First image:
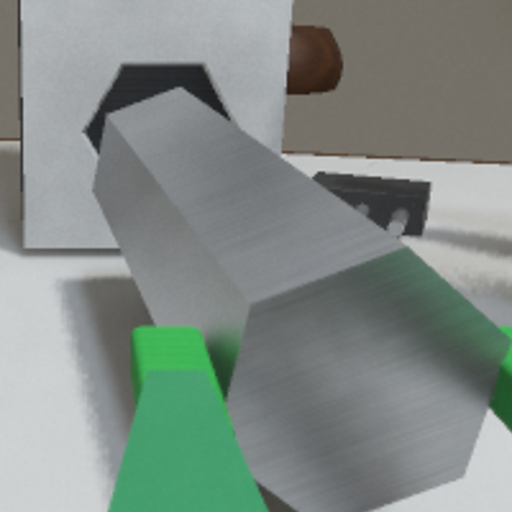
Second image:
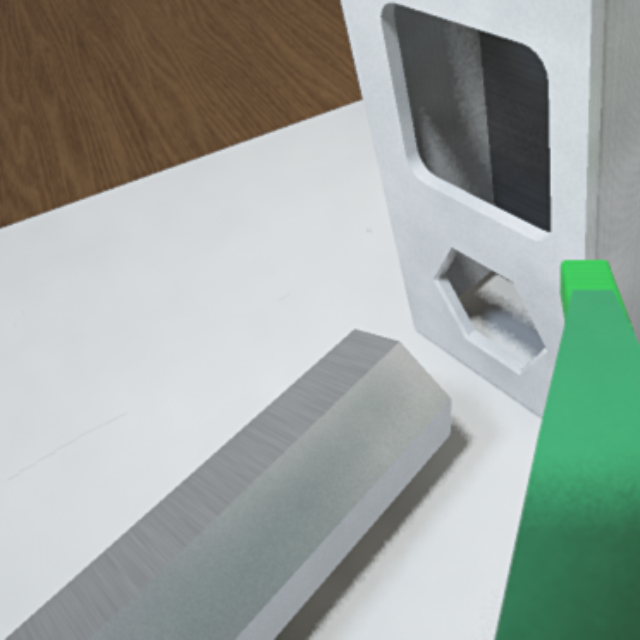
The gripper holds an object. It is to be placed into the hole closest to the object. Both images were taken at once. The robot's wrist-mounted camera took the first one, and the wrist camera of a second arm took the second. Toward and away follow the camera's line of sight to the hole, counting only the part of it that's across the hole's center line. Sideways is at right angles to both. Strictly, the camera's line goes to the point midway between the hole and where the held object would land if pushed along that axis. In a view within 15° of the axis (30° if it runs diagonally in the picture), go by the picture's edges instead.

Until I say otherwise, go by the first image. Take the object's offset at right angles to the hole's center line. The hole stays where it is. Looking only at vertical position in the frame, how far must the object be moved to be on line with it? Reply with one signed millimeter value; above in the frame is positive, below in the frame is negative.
+2 mm

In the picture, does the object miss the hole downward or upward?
It misses downward in the picture.

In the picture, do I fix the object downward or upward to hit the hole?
Fix it upward in the picture.

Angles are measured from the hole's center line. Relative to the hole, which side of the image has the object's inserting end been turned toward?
Left

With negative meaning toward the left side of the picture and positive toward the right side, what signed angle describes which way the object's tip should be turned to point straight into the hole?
+5°

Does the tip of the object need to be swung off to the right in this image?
Yes.

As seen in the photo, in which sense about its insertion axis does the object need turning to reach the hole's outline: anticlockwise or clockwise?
clockwise

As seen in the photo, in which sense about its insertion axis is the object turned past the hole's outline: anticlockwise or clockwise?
anticlockwise

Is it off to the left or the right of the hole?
left

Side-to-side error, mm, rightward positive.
-2 mm

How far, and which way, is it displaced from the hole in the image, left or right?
2 mm left
